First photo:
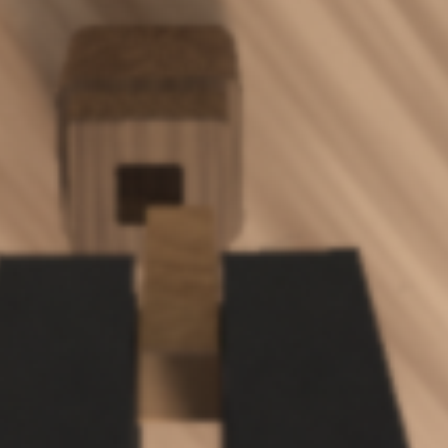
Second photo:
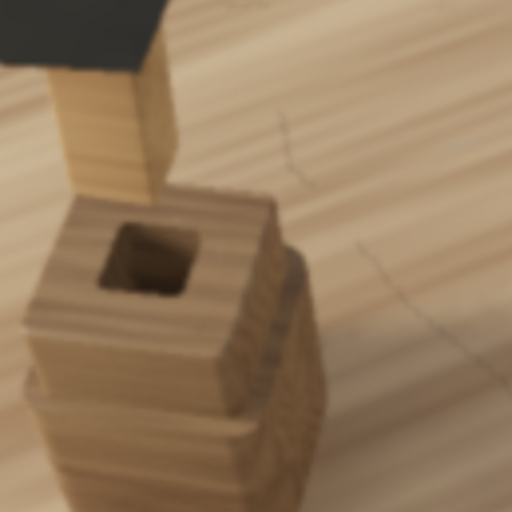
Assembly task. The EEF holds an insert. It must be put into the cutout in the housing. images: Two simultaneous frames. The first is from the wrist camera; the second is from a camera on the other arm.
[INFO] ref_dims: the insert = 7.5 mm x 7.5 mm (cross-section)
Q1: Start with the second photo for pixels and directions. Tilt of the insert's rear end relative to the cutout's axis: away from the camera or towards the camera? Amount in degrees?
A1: towards, 1°
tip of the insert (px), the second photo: [126, 170]
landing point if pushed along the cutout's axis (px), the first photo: [180, 179]
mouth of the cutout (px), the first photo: [149, 195]
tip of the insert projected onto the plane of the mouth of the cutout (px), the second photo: [160, 293]
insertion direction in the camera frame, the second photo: [0.03, 0.65, 0.76]
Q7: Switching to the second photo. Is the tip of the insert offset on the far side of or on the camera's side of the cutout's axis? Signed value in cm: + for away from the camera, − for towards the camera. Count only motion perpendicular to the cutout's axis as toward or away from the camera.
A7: -0.44
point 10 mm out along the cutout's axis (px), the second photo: [131, 187]
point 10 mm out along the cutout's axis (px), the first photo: [147, 228]
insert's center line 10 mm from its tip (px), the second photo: [111, 85]
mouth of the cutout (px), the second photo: [150, 259]
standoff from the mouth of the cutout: 1.68 cm
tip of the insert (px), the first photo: [181, 236]
